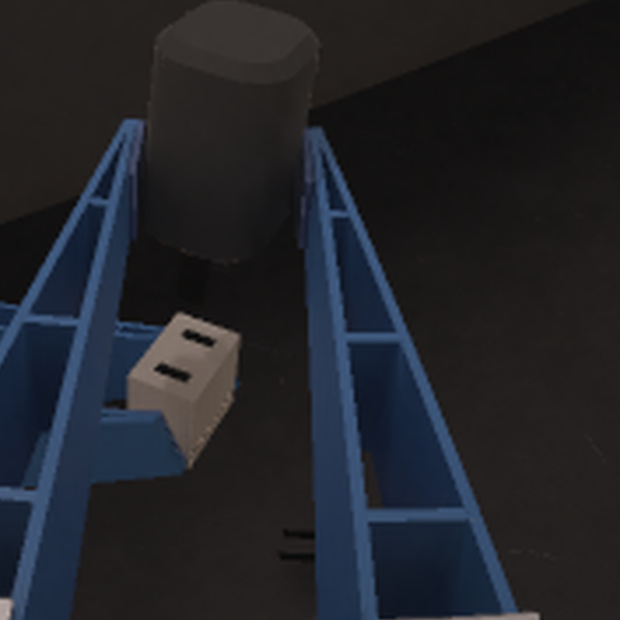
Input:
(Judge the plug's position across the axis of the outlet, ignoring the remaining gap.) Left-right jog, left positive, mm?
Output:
3 mm
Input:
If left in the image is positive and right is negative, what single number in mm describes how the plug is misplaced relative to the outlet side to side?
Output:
-3 mm
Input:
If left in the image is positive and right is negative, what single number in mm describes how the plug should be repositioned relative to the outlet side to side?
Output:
+3 mm
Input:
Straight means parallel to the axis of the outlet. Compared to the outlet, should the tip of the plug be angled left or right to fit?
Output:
Right.
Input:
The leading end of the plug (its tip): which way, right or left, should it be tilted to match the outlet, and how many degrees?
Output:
Right, 3°
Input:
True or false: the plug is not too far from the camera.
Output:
False
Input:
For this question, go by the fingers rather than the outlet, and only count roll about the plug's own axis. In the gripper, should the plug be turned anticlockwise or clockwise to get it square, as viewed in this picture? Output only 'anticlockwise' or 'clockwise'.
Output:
anticlockwise
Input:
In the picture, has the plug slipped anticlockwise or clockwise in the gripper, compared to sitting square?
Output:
clockwise
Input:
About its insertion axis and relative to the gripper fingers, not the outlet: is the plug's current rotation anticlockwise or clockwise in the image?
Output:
clockwise
